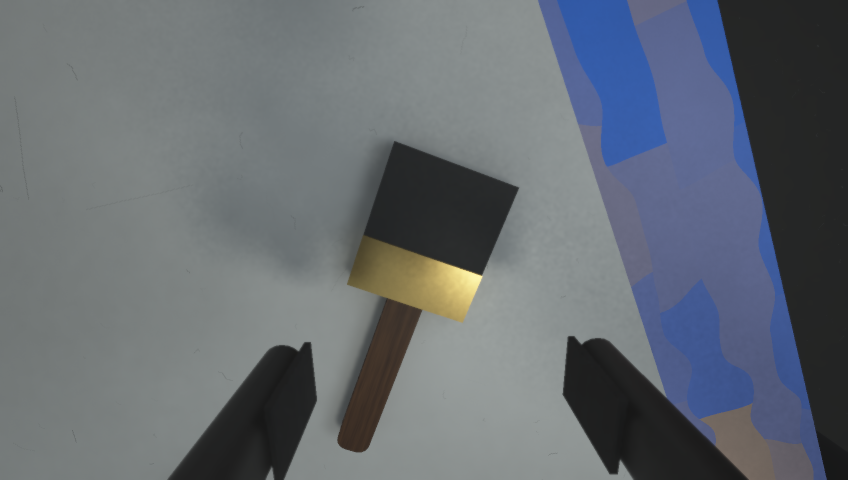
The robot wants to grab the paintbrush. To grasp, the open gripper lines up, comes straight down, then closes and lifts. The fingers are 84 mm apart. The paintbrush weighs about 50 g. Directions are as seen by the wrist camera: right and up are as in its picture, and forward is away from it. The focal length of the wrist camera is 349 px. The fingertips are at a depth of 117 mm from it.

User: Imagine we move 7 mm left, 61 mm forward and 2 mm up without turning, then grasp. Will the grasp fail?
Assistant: No

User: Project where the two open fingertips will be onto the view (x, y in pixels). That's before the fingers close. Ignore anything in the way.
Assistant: (337, 321) and (501, 318)
